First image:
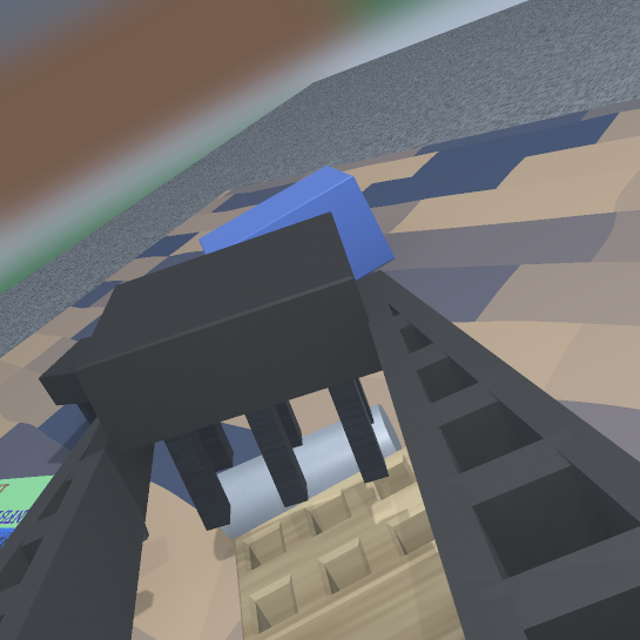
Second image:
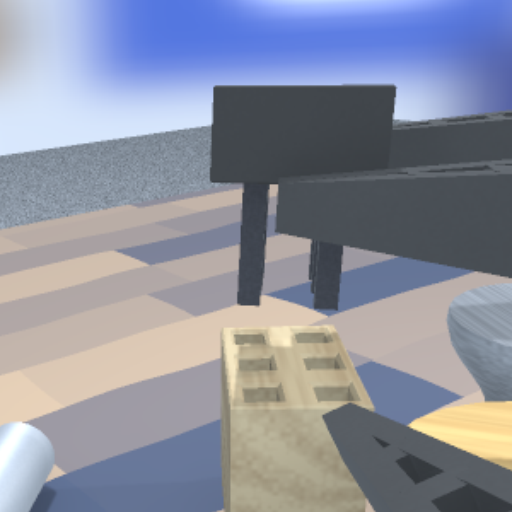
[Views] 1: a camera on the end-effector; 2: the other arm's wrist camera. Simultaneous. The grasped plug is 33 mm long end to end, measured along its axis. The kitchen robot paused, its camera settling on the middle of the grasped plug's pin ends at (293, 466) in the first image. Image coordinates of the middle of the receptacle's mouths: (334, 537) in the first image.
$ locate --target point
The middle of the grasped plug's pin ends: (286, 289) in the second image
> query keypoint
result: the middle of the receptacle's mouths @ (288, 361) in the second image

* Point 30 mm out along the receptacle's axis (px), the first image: (245, 386)
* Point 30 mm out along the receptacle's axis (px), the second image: (294, 198)
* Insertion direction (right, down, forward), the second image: [0.05, 0.92, 0.39]
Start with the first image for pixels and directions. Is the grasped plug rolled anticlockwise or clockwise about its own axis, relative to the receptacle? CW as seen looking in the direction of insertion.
Clockwise
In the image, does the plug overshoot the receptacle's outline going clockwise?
Yes.
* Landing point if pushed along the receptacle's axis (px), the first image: (333, 533)
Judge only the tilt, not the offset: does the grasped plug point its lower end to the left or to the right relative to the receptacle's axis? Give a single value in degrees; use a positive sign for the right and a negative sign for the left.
-7
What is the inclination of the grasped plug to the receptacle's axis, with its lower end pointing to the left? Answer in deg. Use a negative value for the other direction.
+7
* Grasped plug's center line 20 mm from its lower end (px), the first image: (248, 358)
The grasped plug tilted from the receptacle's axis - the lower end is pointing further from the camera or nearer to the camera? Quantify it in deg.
4° further
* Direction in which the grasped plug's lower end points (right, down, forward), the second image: [-0.01, 0.96, 0.28]
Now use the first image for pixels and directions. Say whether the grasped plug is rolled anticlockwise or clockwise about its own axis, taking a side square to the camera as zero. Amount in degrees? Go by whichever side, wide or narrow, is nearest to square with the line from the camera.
12° clockwise
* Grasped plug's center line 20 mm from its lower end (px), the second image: (294, 173)
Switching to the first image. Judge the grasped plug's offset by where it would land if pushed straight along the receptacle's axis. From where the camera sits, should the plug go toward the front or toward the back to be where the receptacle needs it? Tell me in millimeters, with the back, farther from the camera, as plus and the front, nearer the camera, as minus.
-0.8 mm
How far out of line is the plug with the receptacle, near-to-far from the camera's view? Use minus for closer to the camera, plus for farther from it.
+0.8 mm
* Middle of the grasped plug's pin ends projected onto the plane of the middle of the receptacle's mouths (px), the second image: (283, 361)
